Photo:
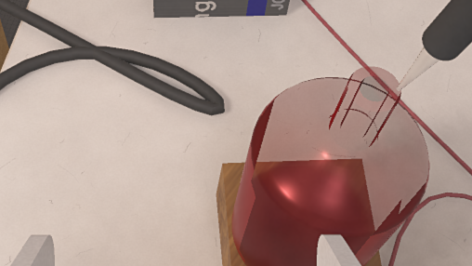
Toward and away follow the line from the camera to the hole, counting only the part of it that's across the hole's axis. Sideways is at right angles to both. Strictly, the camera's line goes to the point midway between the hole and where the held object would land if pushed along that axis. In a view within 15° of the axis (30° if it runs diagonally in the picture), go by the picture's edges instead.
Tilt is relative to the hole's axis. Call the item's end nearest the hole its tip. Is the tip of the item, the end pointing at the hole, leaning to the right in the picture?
No
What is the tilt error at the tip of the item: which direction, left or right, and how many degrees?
Left, 8°
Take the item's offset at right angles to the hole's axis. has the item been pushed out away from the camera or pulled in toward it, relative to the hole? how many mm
pulled in toward the camera, 3.4 mm
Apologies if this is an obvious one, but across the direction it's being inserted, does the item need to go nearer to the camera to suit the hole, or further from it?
further
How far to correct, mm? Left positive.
5.0 mm
